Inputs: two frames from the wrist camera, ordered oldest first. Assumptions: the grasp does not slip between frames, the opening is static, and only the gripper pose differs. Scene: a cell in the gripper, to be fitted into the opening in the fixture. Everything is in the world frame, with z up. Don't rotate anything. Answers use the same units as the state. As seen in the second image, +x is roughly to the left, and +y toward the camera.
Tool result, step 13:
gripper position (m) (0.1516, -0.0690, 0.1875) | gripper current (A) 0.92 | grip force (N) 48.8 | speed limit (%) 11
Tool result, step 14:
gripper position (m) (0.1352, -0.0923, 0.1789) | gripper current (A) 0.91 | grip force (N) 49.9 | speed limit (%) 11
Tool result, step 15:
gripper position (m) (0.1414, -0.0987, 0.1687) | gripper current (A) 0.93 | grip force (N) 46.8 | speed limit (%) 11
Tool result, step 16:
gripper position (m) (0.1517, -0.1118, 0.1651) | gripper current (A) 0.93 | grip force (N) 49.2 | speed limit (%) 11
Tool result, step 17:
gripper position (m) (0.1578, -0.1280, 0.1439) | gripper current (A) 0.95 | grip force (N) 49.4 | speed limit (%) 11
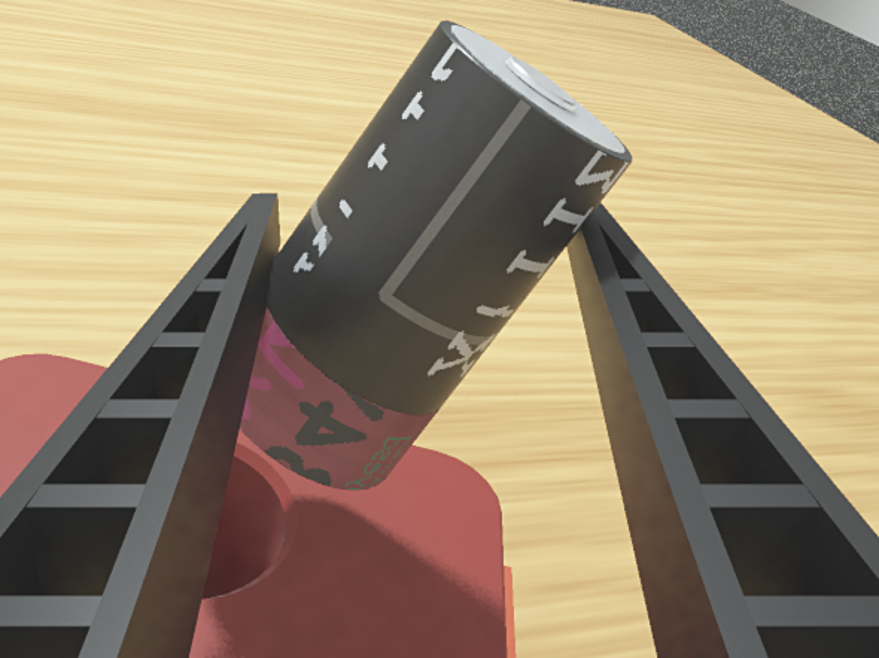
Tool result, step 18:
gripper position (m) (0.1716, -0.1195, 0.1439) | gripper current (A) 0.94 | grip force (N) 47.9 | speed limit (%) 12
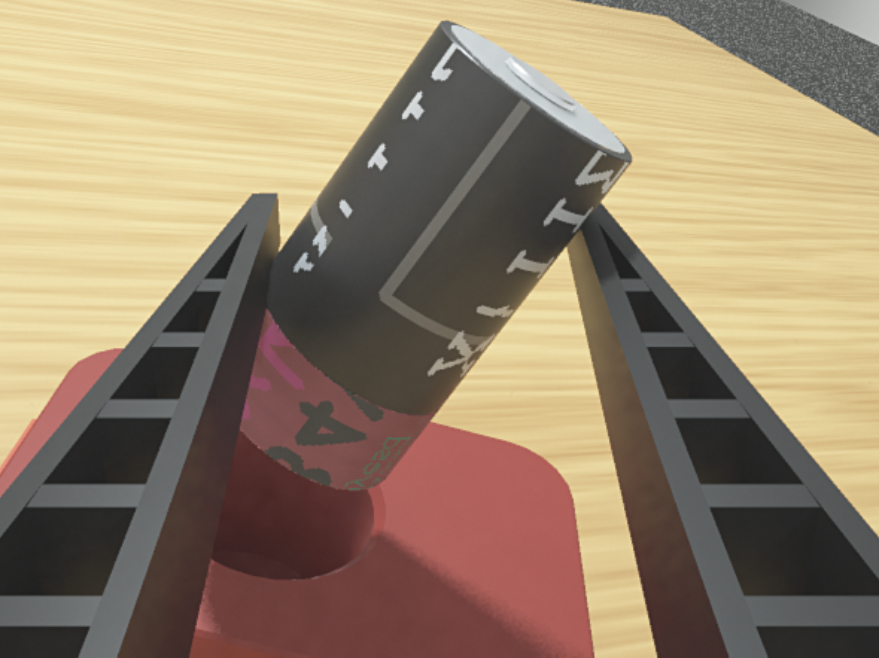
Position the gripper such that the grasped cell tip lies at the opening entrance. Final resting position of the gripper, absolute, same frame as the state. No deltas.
(0.1723, -0.1259, 0.1224)
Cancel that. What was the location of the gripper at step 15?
(0.1414, -0.0987, 0.1687)
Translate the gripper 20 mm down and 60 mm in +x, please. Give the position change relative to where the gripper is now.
(0.0600, 0.0000, -0.0200)
